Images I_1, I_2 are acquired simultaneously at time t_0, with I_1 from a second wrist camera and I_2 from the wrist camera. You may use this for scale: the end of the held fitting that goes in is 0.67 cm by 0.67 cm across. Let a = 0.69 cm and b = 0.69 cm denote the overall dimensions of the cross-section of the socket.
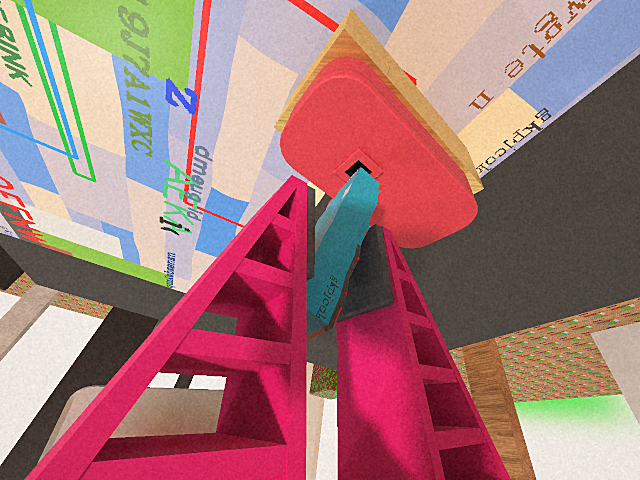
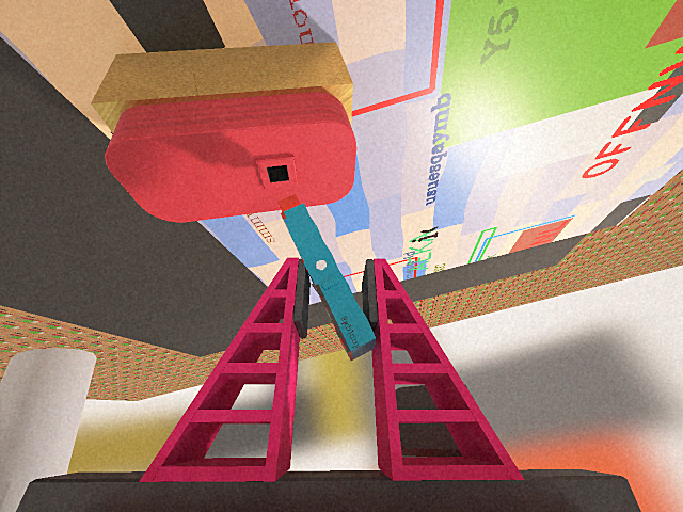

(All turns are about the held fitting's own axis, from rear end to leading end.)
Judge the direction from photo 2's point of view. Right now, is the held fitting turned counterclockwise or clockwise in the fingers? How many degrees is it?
counterclockwise, 7°
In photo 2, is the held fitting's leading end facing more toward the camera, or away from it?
away
